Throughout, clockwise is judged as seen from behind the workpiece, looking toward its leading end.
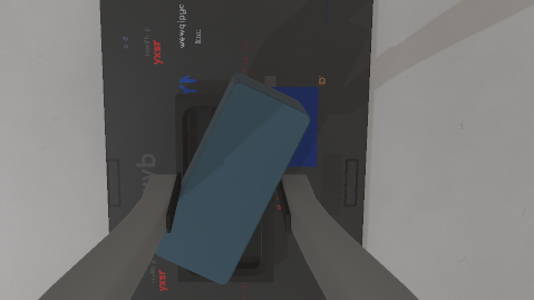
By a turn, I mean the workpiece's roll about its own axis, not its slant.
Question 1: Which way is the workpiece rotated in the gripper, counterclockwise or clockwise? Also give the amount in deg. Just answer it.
clockwise, 26 deg
